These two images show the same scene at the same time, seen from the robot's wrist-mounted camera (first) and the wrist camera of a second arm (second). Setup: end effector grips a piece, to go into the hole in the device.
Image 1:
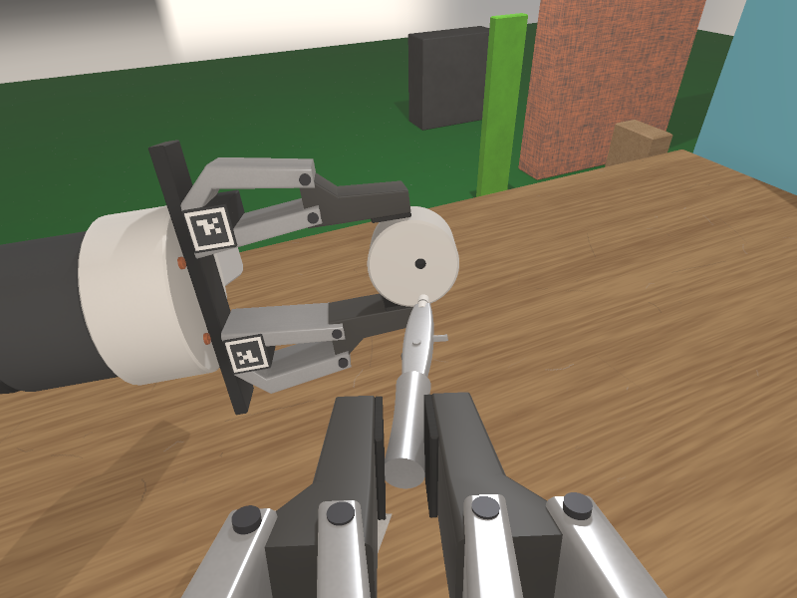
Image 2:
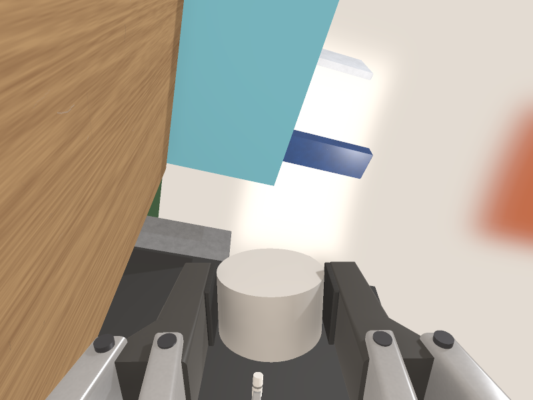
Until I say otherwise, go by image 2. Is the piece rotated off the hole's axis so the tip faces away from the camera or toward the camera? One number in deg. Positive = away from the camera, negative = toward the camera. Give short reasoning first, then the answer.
Tip at (258, 375)
10 mm back along its center line: (256, 397)
If it were straight, that would be at (258, 395)
The difference has a component of 2.0 px toward the camera
At about 2.0 px/mm, that's 2.0 / 2.0 = 1.0 mm
Its rear end leans asin(1.0 / 10) = 6° that way, so its tip points away from the camera
Final answer: 6

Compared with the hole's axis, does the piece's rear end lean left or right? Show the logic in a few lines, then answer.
Tip at (258, 375)
10 mm back along its center line: (256, 397)
If it were straight, that would be at (258, 395)
The difference has a component of 1.8 px left
At about 2.44 px/mm, that's 1.8 / 2.44 = 0.7 mm
Its rear end leans asin(0.7 / 10) = 4° that way, so its tip points right
Final answer: left

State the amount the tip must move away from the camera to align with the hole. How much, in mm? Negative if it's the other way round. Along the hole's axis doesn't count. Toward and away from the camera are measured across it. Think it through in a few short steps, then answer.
Image 2: tip at (258, 375), hole at (271, 322)
Image 1: tip at (423, 298), hole at (420, 263)
Let g be the gap along the axis, d the offset away from image 2's camera, and s the offset to the right in image 2
s ≈ -5.2 mm
In image 2 it looks 19.9 mm out along the axis: 0.82 g - 0.57 d - 0.01 s = 19.9
In image 1 it looks 0.1 mm across the axis (right is positive): 1.0 d - 0.05 s = 0.1
Solving: g = 24.1 mm, d = -0.2 mm
Final answer: 0.2

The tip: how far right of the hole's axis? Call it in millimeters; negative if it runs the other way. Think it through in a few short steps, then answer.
Tip at (258, 375), hole at (271, 322)
Gap along the axis ≈ 24.0 mm
Pushed straight in, it lands at (257, 322)
Its miss has a component of 13.4 px left
Scale that way ≈ 2.58 px/mm
Offset = 13.4 / 2.58 = 5.2 mm
Final answer: -5.2
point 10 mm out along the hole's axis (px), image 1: (421, 272)
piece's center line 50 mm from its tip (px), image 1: (413, 383)
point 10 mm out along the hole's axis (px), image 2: (271, 344)
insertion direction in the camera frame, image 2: [0.00, -0.97, -0.24]
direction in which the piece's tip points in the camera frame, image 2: [0.07, -0.99, -0.14]
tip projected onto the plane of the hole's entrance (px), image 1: (421, 275)
